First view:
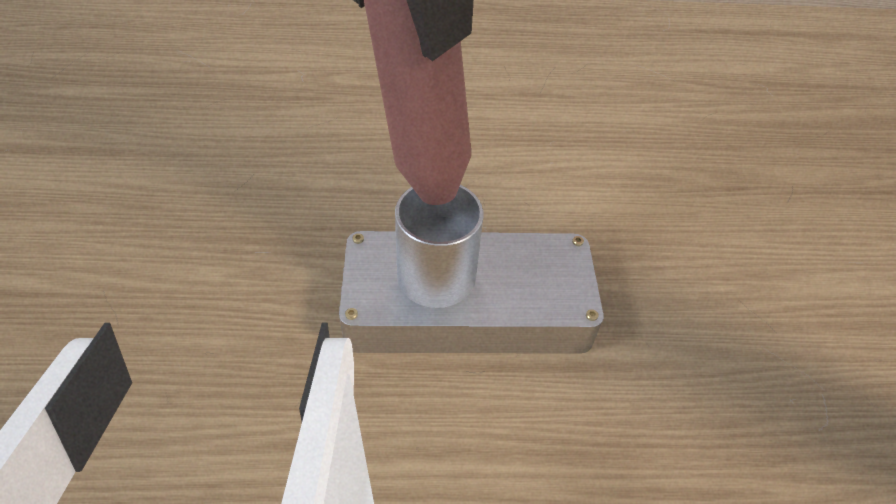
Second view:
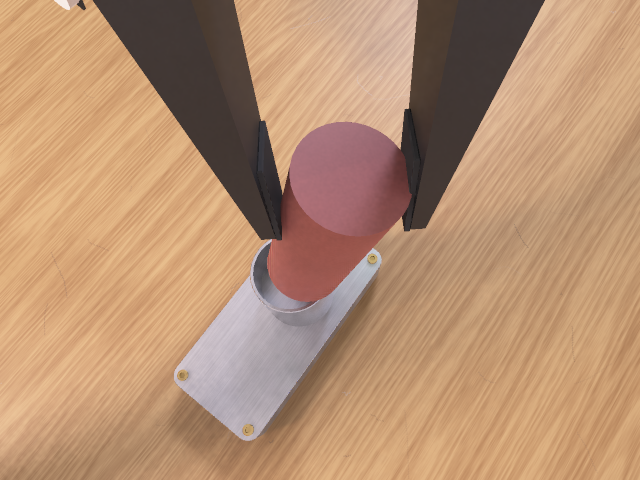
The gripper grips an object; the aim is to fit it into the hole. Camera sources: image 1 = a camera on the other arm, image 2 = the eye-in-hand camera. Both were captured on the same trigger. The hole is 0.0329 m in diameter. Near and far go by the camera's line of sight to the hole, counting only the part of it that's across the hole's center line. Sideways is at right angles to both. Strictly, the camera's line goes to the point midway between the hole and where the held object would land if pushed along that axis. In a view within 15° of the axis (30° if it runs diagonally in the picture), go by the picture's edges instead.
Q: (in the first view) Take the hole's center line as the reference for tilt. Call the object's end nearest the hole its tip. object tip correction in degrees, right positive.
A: -8.6

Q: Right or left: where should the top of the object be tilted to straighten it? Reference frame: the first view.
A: right

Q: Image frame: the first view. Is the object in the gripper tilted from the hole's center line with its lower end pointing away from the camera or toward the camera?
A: toward

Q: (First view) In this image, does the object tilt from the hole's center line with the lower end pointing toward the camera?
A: yes

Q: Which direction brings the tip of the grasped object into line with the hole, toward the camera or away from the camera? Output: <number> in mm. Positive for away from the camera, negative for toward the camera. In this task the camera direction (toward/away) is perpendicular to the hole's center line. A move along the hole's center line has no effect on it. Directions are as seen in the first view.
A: -5.3
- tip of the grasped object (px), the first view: (438, 193)
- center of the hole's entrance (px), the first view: (439, 210)
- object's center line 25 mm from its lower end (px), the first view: (430, 140)
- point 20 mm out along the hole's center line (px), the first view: (440, 175)
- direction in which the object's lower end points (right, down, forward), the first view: [0.10, 0.75, 0.65]
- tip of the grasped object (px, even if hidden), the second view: (299, 275)
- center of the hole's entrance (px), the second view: (290, 271)
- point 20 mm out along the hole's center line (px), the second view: (284, 259)
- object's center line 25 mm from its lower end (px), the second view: (308, 258)
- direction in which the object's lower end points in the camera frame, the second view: [-0.17, 0.32, 0.93]
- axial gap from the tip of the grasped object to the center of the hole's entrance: 4.4 mm
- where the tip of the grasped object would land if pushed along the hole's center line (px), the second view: (300, 277)
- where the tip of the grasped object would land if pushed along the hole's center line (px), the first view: (438, 201)

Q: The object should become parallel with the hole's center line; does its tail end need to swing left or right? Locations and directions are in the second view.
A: left
